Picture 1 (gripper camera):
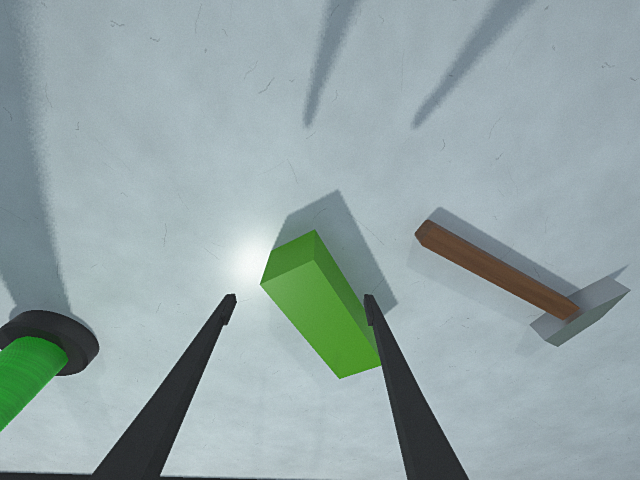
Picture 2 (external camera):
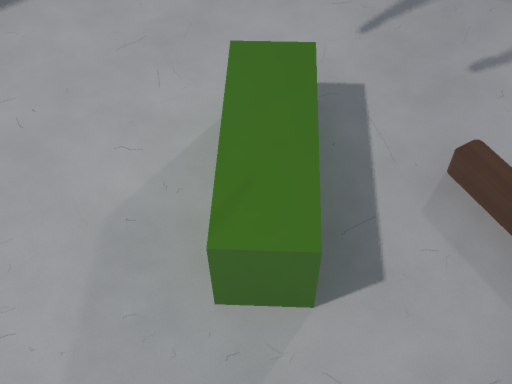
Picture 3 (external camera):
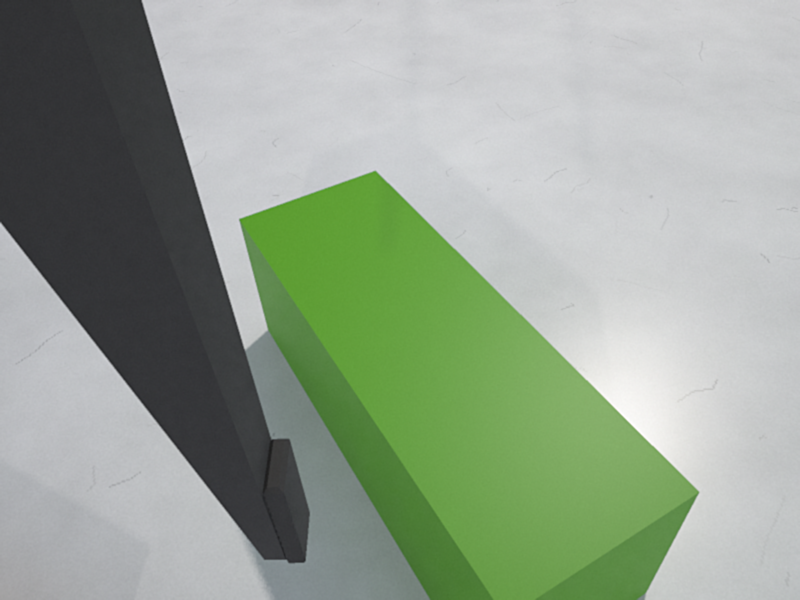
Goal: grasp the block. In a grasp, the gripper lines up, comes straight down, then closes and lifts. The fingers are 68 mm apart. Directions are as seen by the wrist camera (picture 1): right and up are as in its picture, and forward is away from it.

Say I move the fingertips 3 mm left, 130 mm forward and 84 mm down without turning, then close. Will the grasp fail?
Yes.

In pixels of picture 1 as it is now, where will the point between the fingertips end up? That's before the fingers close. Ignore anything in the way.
[307, 348]

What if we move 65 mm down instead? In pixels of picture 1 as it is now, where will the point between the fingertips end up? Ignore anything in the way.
[300, 420]

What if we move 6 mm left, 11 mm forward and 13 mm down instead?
[291, 316]

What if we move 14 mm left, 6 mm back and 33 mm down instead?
[272, 364]

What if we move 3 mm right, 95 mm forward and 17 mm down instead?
[311, 292]

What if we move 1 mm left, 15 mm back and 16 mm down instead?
[295, 339]

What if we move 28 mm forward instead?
[303, 287]

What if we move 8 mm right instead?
[314, 297]

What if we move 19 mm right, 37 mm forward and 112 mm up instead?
[332, 122]
